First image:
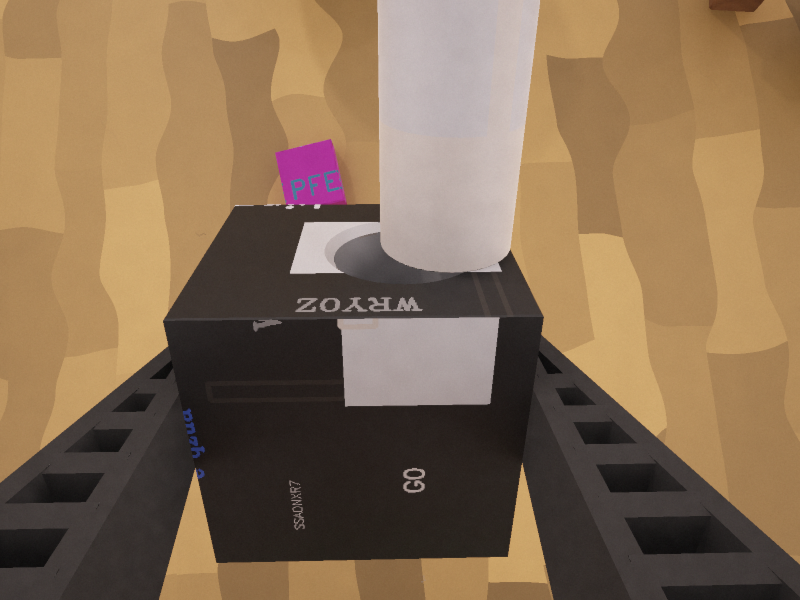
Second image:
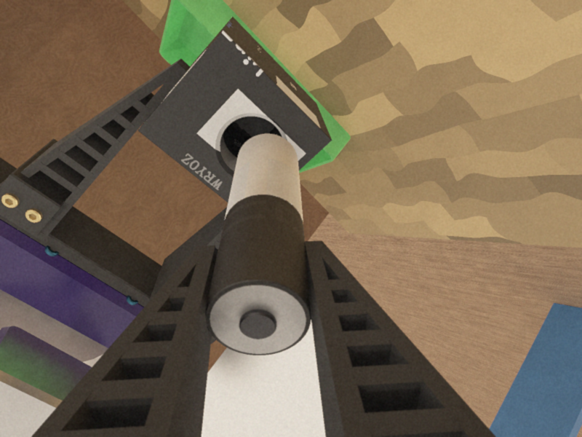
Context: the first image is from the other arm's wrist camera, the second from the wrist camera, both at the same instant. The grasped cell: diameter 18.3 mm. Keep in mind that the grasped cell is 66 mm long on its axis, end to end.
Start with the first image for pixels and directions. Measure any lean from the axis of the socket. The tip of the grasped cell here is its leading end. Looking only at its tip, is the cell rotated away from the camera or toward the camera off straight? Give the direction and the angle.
Away from the camera, 3.0°
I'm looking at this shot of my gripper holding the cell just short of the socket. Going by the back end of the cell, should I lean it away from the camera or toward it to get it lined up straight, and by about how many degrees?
Away from the camera, 3.0°
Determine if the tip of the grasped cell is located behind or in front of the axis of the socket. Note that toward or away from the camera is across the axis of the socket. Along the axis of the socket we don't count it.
behind
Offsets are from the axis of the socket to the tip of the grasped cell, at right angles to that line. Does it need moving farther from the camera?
No.
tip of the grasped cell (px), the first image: (444, 243)
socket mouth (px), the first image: (402, 248)
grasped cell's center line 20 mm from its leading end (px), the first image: (452, 97)
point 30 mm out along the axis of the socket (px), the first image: (404, 12)
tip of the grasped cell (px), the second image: (267, 161)
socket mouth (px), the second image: (252, 149)
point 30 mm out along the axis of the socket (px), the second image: (249, 195)
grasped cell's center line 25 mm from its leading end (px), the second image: (265, 203)
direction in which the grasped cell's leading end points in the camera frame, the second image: [-0.01, -0.53, 0.85]
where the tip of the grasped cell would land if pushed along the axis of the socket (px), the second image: (267, 161)
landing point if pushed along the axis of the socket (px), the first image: (444, 246)
